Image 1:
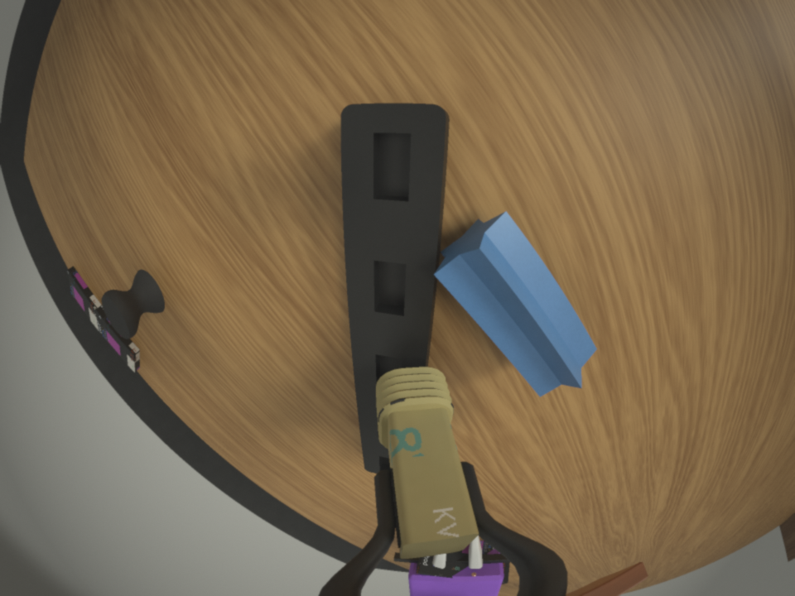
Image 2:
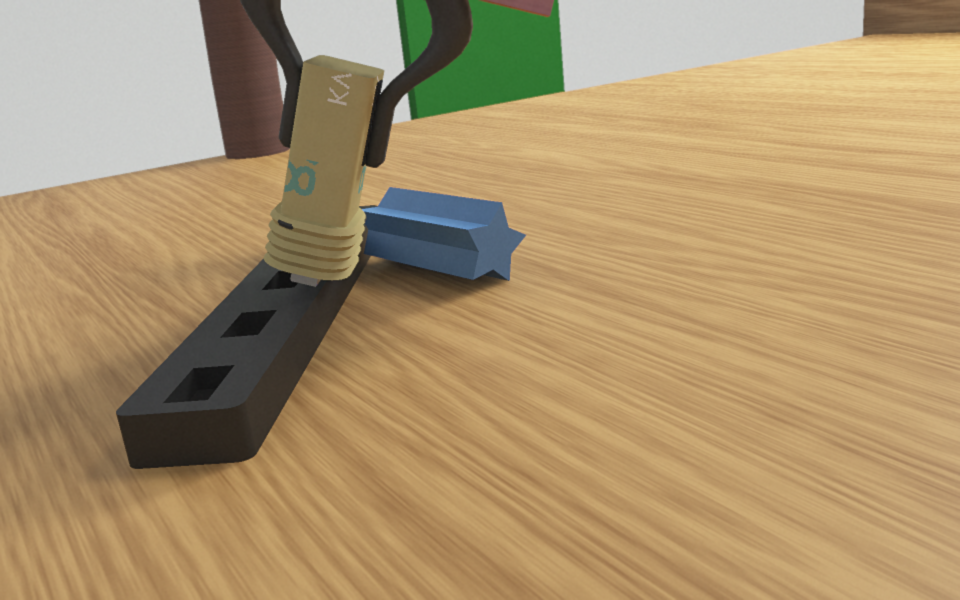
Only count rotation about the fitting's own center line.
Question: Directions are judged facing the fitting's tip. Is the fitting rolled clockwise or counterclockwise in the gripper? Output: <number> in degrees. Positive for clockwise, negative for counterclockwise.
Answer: 0
